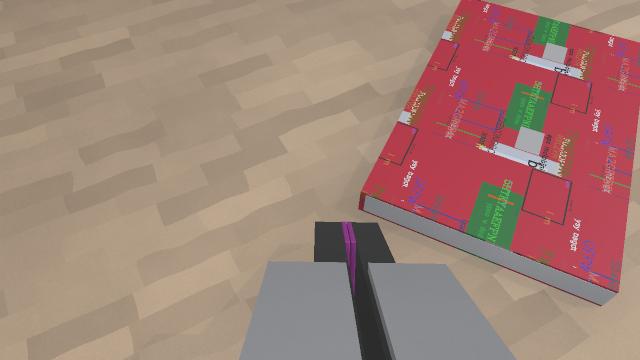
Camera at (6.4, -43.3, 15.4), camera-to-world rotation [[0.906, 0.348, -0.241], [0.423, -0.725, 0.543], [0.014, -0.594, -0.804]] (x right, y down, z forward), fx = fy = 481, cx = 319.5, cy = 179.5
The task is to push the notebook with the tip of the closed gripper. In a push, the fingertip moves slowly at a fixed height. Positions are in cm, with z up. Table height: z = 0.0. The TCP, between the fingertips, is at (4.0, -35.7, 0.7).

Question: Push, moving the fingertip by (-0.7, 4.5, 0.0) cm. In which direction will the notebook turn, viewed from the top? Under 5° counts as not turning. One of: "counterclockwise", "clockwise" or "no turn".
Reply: clockwise

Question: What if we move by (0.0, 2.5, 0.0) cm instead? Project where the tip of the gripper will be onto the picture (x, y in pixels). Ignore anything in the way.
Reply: (371, 196)

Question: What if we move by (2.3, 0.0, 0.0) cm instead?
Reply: (408, 276)
